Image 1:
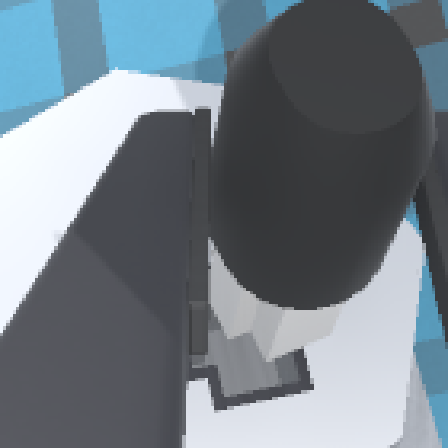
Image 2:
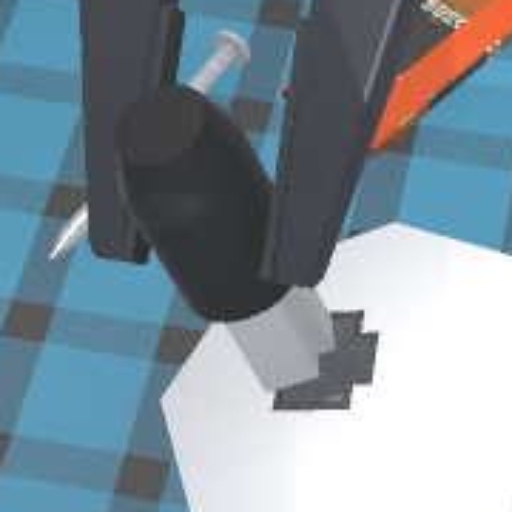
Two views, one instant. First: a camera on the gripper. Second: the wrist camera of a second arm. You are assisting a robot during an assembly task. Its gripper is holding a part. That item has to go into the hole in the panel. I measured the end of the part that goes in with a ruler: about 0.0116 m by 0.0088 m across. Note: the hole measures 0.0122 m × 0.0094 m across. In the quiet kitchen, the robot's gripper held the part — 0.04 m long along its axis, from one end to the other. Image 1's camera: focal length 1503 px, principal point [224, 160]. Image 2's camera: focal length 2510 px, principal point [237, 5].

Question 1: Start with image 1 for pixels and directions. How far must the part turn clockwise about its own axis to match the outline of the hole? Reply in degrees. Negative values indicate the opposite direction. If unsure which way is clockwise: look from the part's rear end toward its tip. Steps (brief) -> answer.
Across its tip, its midline runs from [226, 313] to [311, 278]
Matched to the hole, that would run from [223, 303] to [315, 288]
So it's rolled about 13° counterclockwise
Answer: 13
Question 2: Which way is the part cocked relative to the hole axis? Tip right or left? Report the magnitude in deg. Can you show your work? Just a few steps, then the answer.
Tip at [269, 295]
30 mm back along its center line: [322, 133]
If it were straight, that would be at [282, 143]
The difference has a component of 39.7 px right
At about 13.41 px/mm, that's 39.7 / 13.41 = 3.0 mm
Its rear end leans asin(3.0 / 30) = 6° that way, so its tip points left
Answer: 6 degrees left
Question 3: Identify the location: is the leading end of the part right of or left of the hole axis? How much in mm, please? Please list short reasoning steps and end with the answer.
Tip at [269, 295], hole at [247, 328]
Gap along the axis ≈ 4.1 mm
Pushed straight in, it lands at [268, 312]
Its miss has a component of 20.0 px right
Scale that way ≈ 10.6 px/mm
Offset = 20.0 / 10.6 = 1.9 mm
Answer: 1.9 mm right
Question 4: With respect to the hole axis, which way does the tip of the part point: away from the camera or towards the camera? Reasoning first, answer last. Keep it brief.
If it were straight, the part would be seen about 22° from end-on
It's seen about 25° from end-on
Its rear end leans 25 - 22 = 3° away from the camera, so its tip points towards the camera
Answer: towards
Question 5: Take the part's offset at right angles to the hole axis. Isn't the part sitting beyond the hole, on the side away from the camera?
Yes
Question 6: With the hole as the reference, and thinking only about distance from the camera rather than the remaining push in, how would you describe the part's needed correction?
Closer to the camera
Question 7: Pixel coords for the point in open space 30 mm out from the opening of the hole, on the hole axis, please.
[254, 187]
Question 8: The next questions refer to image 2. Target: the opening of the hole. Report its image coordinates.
[318, 360]
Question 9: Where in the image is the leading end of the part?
[289, 347]
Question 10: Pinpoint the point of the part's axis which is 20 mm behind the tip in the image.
[227, 240]
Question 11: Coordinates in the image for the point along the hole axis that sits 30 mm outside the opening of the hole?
[253, 193]
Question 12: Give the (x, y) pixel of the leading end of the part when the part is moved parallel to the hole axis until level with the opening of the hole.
[298, 369]
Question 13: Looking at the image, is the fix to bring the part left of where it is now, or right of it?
The fix is to bring it right.
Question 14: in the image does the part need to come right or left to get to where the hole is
right
